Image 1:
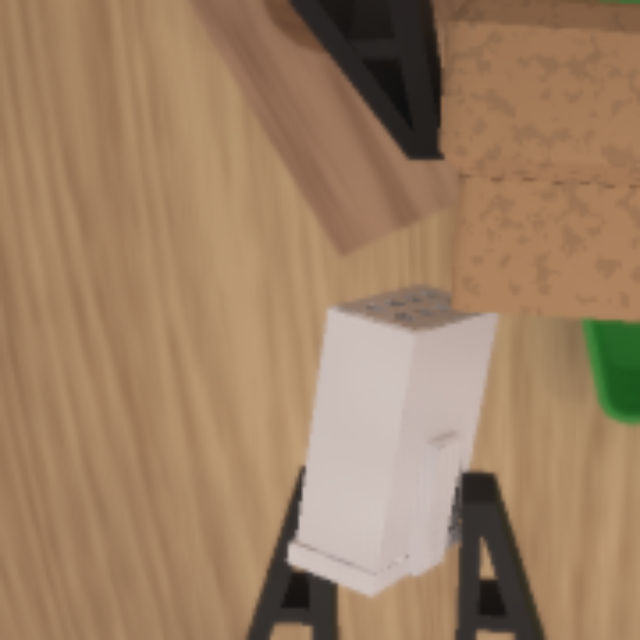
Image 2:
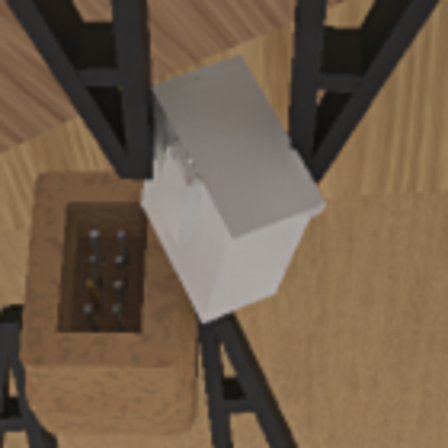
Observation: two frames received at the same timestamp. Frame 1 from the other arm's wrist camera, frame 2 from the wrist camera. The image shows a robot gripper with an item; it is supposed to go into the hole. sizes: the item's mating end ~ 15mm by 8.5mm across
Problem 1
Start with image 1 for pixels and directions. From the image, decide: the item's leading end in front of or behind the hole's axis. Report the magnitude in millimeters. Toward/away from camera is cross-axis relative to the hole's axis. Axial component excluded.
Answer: 0.8 mm behind
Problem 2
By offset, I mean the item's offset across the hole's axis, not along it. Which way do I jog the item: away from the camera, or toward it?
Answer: toward
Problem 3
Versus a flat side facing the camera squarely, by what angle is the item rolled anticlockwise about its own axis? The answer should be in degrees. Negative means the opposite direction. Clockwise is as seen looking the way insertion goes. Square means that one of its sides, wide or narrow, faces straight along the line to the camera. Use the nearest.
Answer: 28
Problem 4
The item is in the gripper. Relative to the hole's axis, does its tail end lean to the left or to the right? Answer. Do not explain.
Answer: left
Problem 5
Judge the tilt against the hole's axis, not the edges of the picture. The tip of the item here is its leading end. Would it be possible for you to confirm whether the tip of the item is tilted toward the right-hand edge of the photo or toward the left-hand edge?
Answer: It is tilted toward the right-hand edge.
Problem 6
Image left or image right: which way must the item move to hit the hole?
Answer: Image right
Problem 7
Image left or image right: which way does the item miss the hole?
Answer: Image left
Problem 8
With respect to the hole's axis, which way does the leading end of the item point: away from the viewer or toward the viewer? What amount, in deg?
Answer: 1 deg away
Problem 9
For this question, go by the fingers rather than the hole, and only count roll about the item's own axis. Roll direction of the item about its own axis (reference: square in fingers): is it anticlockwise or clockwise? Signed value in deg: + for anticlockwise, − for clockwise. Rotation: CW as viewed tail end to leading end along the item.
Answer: 28
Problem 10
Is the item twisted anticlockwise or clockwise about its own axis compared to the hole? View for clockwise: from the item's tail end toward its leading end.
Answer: anticlockwise
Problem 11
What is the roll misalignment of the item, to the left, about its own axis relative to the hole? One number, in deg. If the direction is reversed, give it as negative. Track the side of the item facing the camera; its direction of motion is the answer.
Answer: 28
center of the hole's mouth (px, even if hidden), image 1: [551, 282]
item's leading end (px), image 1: [417, 305]
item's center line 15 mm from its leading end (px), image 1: [390, 465]
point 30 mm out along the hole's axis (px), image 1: [528, 595]
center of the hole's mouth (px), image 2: [103, 265]
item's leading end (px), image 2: [207, 248]
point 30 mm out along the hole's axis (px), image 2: [68, 128]
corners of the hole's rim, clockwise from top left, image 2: [66, 201], [149, 201], [141, 333], [56, 332]
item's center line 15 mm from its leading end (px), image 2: [225, 186]
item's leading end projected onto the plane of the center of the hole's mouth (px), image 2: [208, 259]
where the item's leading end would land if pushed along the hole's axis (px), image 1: [419, 272]
